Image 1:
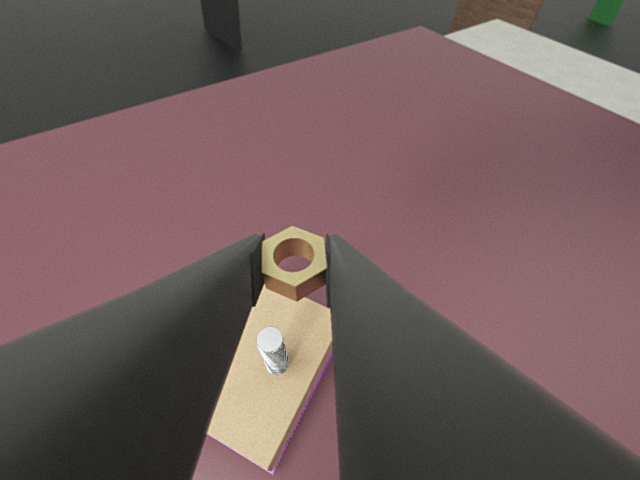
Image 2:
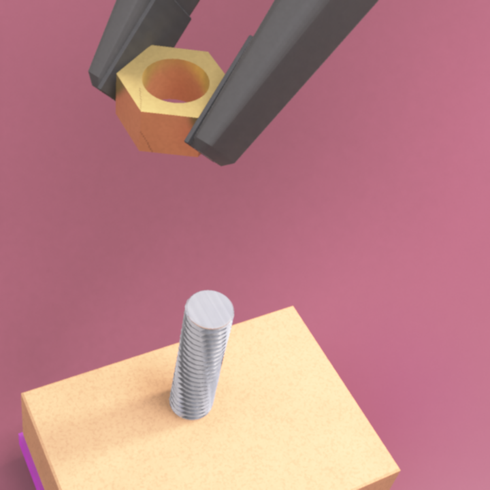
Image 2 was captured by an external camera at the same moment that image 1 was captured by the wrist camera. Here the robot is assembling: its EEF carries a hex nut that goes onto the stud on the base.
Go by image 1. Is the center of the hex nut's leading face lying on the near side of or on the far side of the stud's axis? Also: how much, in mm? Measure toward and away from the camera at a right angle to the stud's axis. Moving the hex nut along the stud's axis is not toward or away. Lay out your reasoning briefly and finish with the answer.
Image 1: leading end at (295, 271), stud at (269, 338)
Image 2: leading end at (172, 120), stud at (210, 308)
Let g be the gap along the axis, d the offset away from image 1's camera, and s the offset to the right in image 1
s ≈ 14.7 mm
In image 1 it looks 17.0 mm out along the axis: 0.33 g + 0.93 d - 0.12 s = 17.0
In image 2 it looks 34.4 mm out along the axis: 0.63 g - 0.76 d + 0.18 s = 34.4
Solving: g = 52.3 mm, d = 1.6 mm
=> Far side, 1.6 mm
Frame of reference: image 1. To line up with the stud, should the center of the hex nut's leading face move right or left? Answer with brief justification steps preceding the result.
Leading end at (295, 271), stud at (269, 338)
Gap along the axis ≈ 52.3 mm
Pushed straight on, it lands at (301, 327)
Its miss has a component of 33.7 px right
Scale that way ≈ 2.29 px/mm
Offset = 33.7 / 2.29 = 14.7 mm
=> Left
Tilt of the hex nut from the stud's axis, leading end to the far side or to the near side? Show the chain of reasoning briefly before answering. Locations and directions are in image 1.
Leading end at (295, 271)
10 mm back along its center line: (293, 254)
If it were straight, that would be at (293, 256)
The difference has a component of 1.5 px to the far side
At about 2.82 px/mm, that's 1.5 / 2.82 = 0.5 mm
Its rear end leans asin(0.5 / 10) = 3° that way, so its leading end points to the near side
=> Near side
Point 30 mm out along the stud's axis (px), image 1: (260, 312)
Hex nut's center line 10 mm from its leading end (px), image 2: (175, 81)
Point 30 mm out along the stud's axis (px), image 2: (227, 221)
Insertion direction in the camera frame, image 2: [-0.16, 0.67, 0.72]
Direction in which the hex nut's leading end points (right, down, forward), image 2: [-0.13, 0.64, 0.76]
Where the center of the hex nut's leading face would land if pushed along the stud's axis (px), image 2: (151, 289)
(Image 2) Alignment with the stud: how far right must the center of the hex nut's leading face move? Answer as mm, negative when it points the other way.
14.5
